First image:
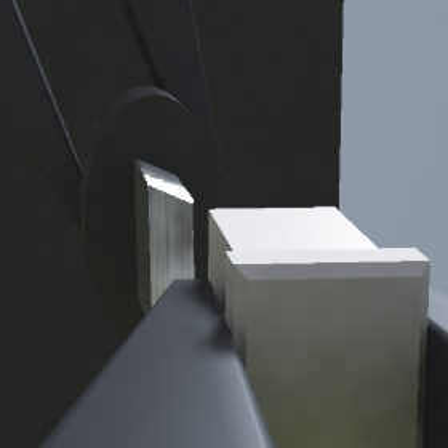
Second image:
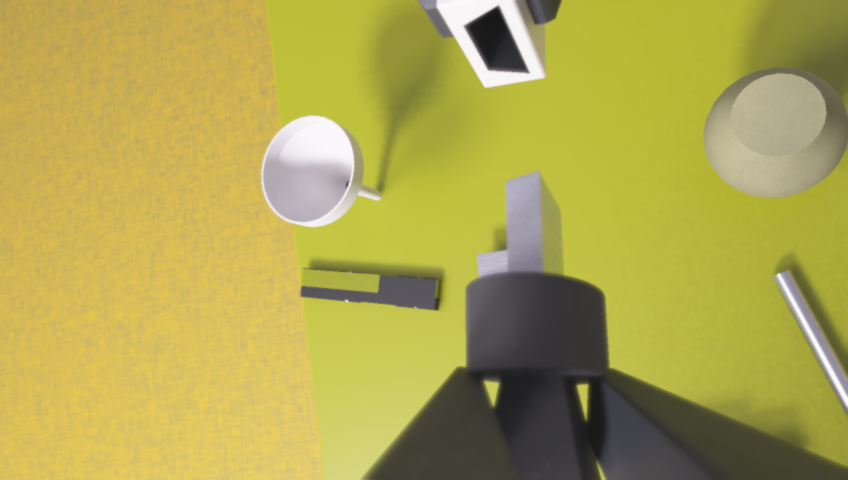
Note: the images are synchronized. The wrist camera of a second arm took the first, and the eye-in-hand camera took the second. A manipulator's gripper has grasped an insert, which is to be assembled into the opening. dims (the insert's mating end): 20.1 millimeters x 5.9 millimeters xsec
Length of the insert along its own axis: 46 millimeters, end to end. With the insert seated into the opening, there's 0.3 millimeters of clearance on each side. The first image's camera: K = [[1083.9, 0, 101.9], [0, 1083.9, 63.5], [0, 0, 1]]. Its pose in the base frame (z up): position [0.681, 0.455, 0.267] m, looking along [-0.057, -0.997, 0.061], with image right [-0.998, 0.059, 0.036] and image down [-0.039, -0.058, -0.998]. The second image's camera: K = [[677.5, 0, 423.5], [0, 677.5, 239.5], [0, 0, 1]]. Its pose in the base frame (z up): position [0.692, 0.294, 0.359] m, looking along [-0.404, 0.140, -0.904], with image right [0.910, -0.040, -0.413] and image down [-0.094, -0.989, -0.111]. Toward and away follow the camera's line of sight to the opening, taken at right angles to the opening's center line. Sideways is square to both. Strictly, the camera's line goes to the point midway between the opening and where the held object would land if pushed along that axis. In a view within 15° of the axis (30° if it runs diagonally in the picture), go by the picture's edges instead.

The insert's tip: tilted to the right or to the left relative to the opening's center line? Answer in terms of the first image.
right
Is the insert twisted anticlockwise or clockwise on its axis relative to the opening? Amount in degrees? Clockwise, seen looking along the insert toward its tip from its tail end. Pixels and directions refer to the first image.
1.4° clockwise
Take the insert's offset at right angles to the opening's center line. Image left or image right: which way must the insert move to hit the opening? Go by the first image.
Image right
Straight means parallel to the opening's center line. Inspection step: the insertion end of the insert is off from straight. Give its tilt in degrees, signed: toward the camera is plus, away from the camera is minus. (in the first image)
1.7°
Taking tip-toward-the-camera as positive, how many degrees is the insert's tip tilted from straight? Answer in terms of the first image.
1.7 degrees
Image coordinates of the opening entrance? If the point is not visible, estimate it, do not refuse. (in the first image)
[268, 341]
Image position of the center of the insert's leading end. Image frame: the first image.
[171, 257]
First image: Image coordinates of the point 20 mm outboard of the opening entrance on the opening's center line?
[234, 279]
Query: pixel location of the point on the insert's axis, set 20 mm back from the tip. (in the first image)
[154, 221]
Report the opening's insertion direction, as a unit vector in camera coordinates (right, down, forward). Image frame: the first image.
[0.05, 0.12, -0.99]
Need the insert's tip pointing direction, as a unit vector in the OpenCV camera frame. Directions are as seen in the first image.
[0.06, 0.08, -0.99]
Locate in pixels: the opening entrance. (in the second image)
[495, 45]
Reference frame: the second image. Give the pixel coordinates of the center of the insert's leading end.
[533, 192]
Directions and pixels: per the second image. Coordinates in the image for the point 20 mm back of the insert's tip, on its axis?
[537, 312]
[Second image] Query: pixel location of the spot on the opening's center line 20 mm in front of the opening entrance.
[495, 145]
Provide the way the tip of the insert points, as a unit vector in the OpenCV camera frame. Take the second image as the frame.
[0.01, -0.96, 0.27]
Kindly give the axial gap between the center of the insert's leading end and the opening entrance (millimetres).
29.4
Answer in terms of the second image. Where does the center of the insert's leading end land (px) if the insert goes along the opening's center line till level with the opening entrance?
[530, 39]
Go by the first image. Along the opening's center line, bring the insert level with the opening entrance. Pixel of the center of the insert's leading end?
[205, 343]
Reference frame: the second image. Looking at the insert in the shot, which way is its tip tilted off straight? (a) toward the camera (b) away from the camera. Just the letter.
a
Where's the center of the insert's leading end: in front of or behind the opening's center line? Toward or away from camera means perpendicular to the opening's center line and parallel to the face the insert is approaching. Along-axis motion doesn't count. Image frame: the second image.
in front
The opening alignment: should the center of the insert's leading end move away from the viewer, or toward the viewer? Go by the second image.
away
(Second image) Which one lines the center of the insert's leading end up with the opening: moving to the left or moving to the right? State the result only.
left
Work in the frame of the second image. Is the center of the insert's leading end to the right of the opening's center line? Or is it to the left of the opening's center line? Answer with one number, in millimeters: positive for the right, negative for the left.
6.2
